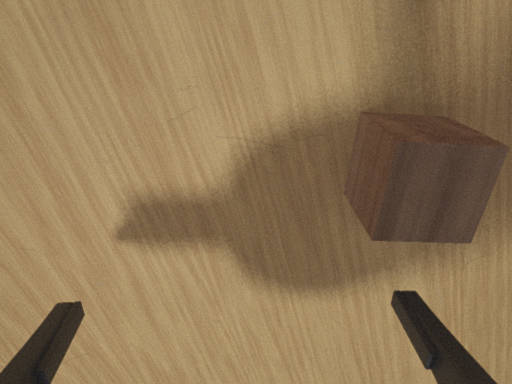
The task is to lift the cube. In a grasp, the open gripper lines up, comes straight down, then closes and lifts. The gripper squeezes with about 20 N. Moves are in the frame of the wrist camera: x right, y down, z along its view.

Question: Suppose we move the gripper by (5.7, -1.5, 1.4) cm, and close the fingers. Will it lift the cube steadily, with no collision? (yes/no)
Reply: no

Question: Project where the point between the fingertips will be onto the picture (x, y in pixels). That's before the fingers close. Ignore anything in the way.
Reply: (403, 247)
